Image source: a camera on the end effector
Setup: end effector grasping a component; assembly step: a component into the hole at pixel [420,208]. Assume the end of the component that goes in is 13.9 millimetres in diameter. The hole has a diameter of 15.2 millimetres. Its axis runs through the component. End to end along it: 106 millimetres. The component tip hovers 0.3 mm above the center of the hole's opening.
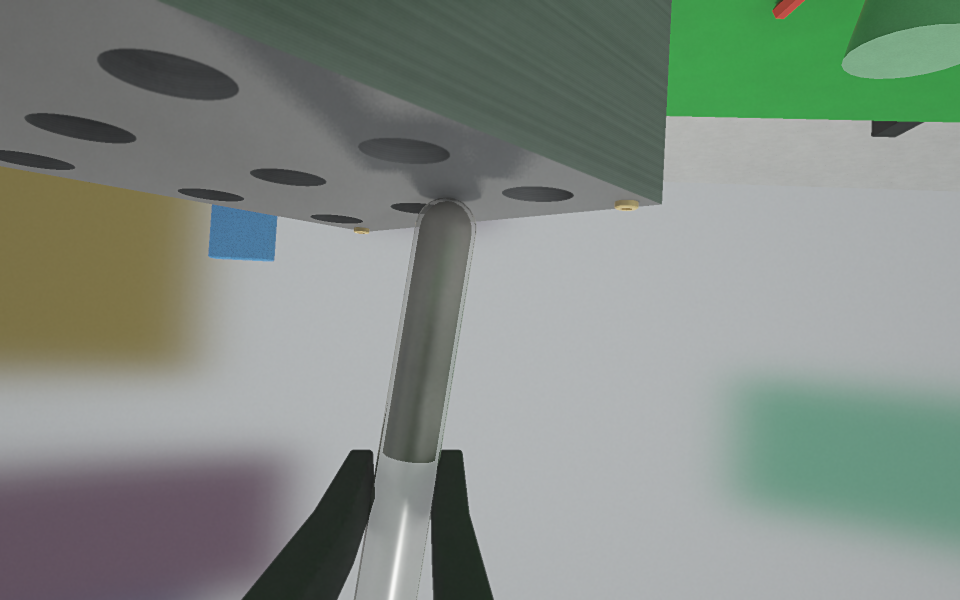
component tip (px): [450, 198]
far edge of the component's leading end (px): [450, 199]
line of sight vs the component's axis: 79.5 degrees
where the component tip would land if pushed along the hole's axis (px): [451, 197]

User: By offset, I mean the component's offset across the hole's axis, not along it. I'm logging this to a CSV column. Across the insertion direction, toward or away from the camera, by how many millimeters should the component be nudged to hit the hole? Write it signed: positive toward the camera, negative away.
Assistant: -17.1

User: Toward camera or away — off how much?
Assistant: 17.1 mm toward the camera.
